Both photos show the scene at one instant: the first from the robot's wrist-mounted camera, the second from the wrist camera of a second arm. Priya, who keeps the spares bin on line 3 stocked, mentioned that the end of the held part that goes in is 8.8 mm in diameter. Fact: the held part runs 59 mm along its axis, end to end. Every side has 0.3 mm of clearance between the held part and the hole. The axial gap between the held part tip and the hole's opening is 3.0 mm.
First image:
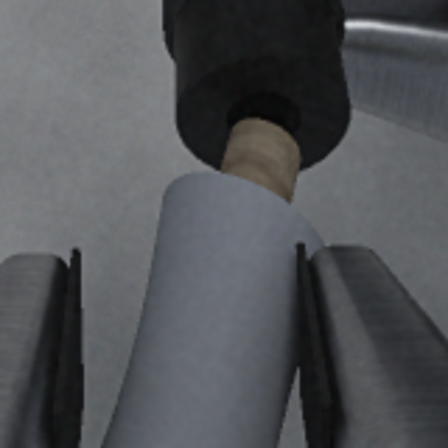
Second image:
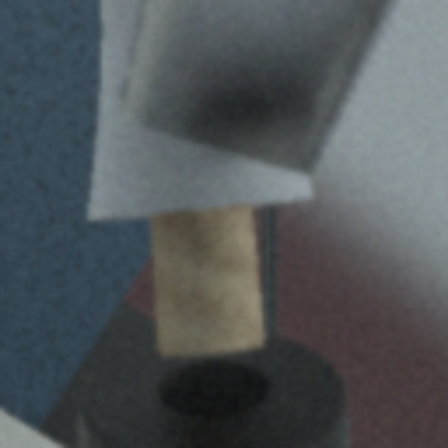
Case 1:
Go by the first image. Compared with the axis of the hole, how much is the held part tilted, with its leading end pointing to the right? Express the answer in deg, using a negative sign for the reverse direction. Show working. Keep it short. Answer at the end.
Leading end at (266, 144)
20 mm back along its center line: (219, 333)
If it were straight, that would be at (286, 340)
The difference has a component of 66.2 px to the left
At about 9.65 px/mm, that's 66.2 / 9.65 = 6.9 mm
Its back end leans asin(6.9 / 20) = 20° that way, so its leading end points to the right
Answer: 20

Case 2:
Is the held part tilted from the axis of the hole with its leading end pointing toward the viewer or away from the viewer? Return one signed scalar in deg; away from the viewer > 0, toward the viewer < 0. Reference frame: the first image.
-1

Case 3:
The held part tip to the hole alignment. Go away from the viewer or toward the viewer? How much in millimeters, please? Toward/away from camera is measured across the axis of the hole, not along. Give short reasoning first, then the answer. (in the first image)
The first image: leading end at (266, 144), hole at (263, 119)
The second image: leading end at (211, 349), hole at (213, 388)
Let g be the gap along the axis, d the offset away from the first image's camera, and s the offset to the right in the first image
s ≈ 0.0 mm
In the first image it looks 2.5 mm out along the axis: 0.81 g + 0.59 d = 2.5
In the second image it looks -0.1 mm across the axis (right is positive): -0.99 d + 0.15 s = -0.1
Solving: g = 3.0 mm, d = 0.1 mm
Answer: Toward, 0.1 mm
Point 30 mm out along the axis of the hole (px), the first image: (294, 427)
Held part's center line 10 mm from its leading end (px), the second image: (201, 215)
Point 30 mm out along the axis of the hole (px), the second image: (206, 12)
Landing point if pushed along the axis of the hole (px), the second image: (212, 388)
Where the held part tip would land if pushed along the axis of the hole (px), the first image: (263, 120)
